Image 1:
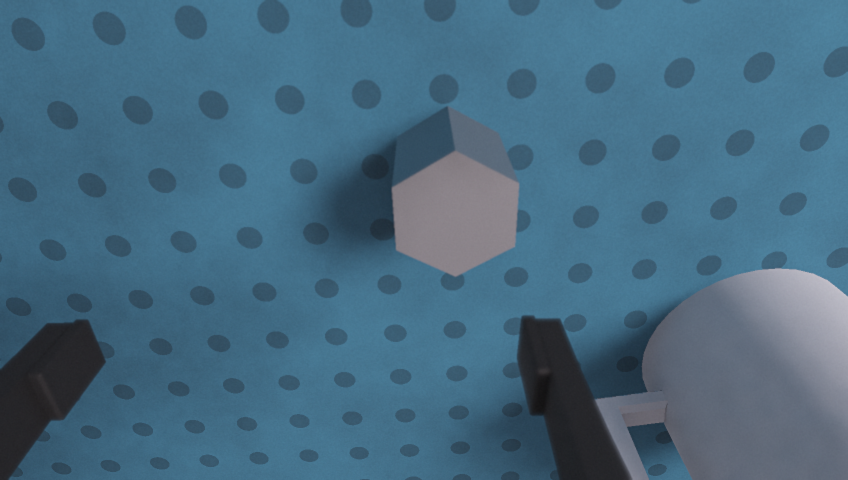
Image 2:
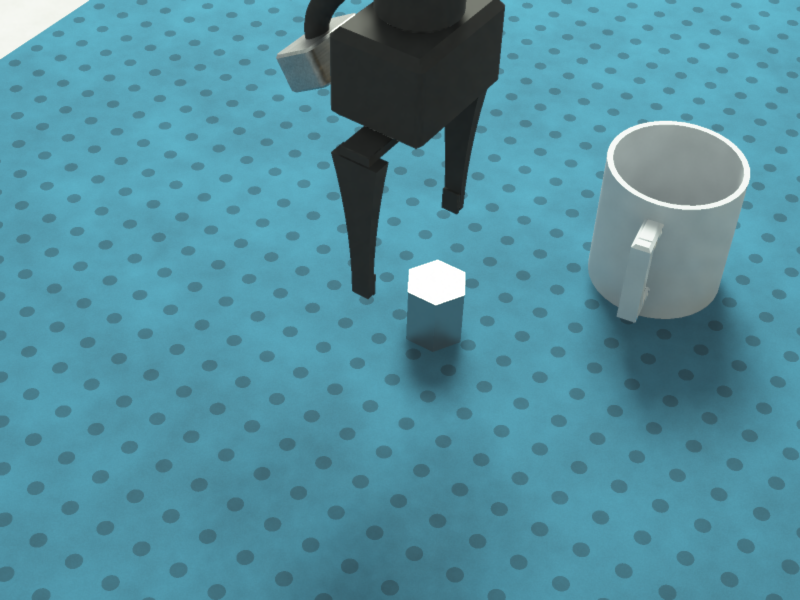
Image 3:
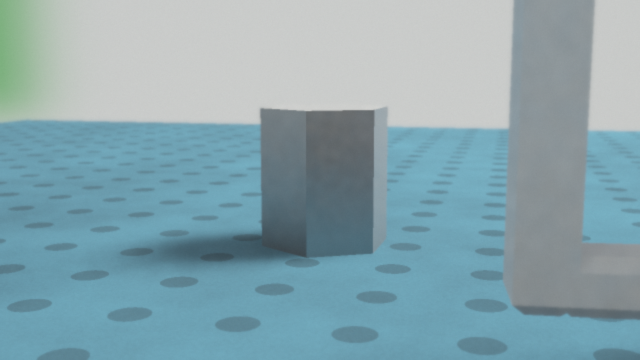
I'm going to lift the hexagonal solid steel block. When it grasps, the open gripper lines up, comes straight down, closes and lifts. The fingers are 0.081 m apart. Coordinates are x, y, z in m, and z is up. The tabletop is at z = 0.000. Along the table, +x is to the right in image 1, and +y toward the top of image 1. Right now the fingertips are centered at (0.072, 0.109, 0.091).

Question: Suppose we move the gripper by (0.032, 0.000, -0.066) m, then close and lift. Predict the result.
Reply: It's held firmly, and lifts cleanly.

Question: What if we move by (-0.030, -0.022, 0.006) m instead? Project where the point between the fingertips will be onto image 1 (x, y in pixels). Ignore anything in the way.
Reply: (166, 443)

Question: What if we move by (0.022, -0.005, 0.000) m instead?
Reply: (422, 357)

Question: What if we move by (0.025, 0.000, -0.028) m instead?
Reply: (436, 258)

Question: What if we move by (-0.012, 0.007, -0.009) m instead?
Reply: (254, 284)
